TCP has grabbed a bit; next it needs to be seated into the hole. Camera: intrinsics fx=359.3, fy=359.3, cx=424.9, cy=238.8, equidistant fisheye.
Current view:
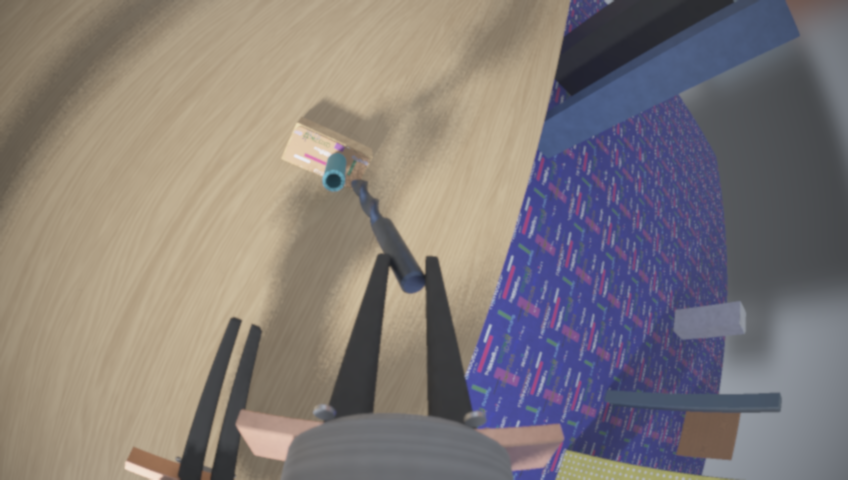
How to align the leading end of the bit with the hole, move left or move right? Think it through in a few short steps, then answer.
Leading end at [359, 182], hole at [333, 181]
Gap along the axis ≈ 18.9 mm
Pushed straight in, it lands at [358, 174]
Its miss has a component of 24.8 px right
Scale that way ≈ 1.29 px/mm
Offset = 24.8 / 1.29 = 19.2 mm
=> Left
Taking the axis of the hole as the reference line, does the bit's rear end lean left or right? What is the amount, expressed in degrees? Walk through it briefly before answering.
Leading end at [359, 182]
50 mm back along its center line: [375, 213]
If it were straight, that would be at [360, 213]
The difference has a component of 15.3 px right
At about 1.67 px/mm, that's 15.3 / 1.67 = 9.2 mm
Its rear end leans asin(9.2 / 50) = 11° that way, so its leading end points left
=> Right, 11 degrees
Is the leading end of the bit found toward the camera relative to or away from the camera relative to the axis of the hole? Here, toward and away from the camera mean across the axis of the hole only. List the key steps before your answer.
Leading end at [359, 182], hole at [333, 181]
Gap along the axis ≈ 18.9 mm
Pushed straight in, it lands at [358, 174]
Its miss has a component of 8.3 px toward the camera
Scale that way ≈ 1.22 px/mm
Offset = 8.3 / 1.22 = 6.8 mm
=> Toward
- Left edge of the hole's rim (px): [325, 180]
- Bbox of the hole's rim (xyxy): [325, 173, 341, 188]
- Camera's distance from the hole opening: 28.0 cm
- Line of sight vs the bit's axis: 24 degrees
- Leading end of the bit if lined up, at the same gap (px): [332, 190]
